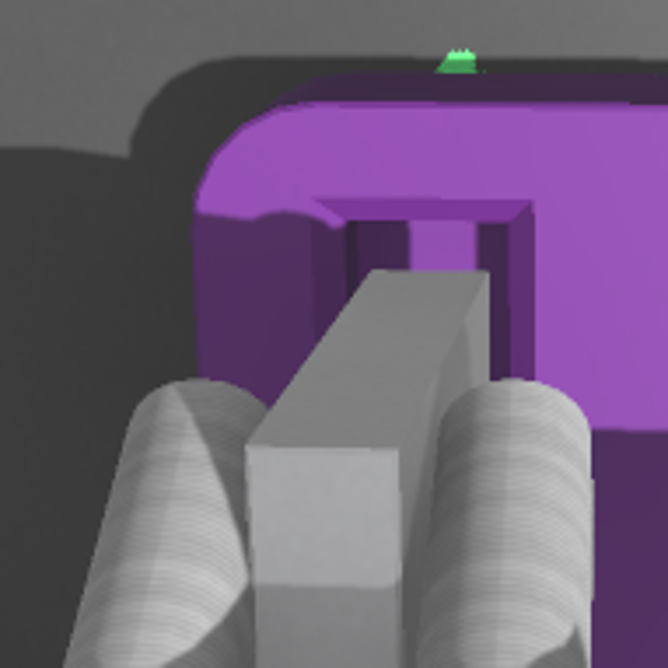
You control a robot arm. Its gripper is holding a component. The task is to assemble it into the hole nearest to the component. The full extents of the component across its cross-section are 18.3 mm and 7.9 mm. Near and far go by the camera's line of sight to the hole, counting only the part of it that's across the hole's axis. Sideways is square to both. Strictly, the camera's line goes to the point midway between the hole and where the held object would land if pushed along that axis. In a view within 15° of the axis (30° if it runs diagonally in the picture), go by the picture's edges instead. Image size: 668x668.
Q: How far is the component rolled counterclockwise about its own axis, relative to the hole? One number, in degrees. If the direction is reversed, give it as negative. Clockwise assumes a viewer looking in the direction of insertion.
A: 0
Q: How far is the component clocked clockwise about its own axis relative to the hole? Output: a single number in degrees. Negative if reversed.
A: 0
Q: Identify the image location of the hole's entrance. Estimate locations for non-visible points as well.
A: (425, 379)
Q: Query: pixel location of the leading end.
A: (433, 400)
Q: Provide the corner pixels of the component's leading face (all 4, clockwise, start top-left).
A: (372, 269), (489, 270), (493, 528), (379, 525)
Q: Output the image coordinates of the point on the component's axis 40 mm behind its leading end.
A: (329, 610)
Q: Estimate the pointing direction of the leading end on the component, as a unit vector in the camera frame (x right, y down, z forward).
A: [0.06, -0.26, 0.96]
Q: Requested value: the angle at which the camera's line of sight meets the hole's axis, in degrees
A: 17°
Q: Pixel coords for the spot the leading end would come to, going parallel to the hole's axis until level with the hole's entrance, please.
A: (443, 380)
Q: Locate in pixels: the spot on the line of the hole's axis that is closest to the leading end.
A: (415, 399)
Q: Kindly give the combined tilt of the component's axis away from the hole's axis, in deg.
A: 0°
